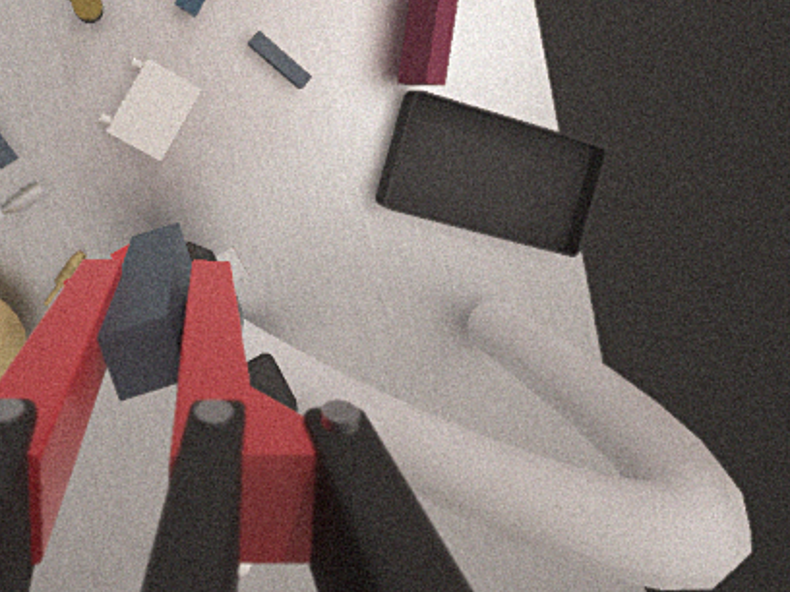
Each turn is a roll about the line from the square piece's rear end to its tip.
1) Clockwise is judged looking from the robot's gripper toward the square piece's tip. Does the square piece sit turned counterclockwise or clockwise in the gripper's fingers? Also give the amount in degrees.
counterclockwise, 18 deg

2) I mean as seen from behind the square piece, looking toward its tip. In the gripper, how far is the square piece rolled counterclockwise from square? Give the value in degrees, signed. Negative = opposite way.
+18
